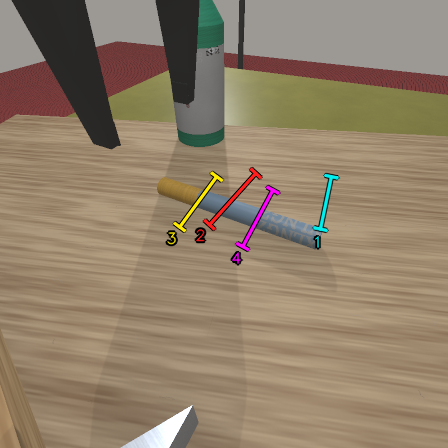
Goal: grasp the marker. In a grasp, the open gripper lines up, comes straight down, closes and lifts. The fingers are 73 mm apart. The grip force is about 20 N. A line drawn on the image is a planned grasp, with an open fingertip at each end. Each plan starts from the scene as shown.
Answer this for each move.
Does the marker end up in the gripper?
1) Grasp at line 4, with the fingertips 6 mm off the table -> Yes
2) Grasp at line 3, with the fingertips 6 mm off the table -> Yes
